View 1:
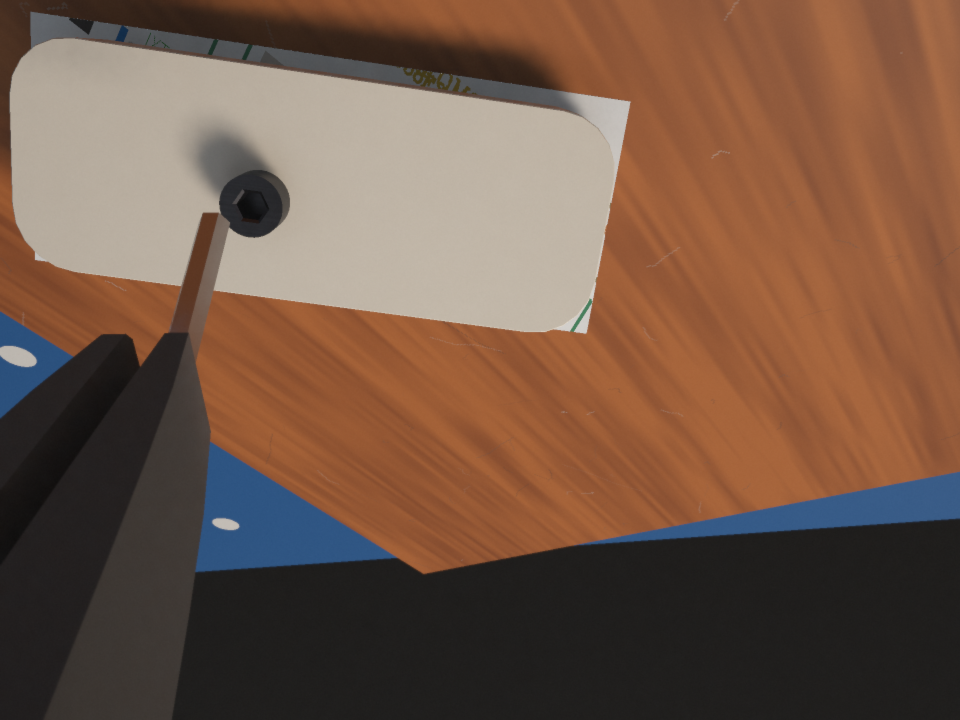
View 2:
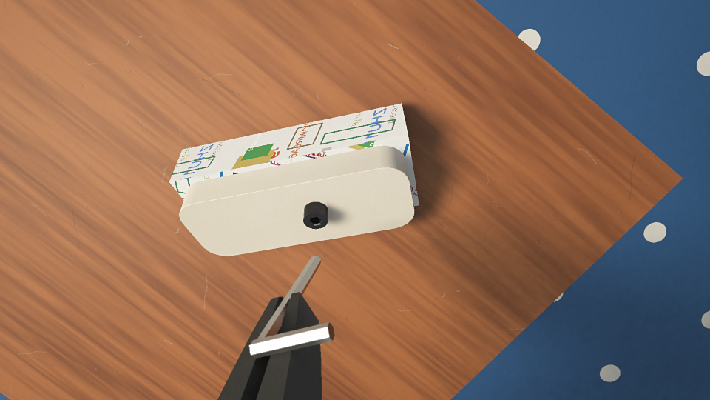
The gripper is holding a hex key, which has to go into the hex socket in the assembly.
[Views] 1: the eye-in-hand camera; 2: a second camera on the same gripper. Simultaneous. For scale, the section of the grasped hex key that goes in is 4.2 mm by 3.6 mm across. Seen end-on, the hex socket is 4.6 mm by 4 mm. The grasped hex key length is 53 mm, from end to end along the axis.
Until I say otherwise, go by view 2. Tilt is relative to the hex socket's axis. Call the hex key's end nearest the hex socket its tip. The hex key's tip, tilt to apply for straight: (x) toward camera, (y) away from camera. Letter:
x
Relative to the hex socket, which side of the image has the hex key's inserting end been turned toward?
Right
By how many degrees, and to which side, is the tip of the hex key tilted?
14° to the right
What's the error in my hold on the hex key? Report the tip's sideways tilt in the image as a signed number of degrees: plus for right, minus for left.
14°
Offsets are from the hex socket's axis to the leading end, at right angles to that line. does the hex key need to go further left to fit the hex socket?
yes
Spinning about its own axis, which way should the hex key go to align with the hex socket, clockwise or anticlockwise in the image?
It should go clockwise.
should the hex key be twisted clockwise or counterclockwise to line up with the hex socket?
clockwise
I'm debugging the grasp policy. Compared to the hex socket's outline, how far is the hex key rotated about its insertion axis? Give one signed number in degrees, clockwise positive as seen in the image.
-9°
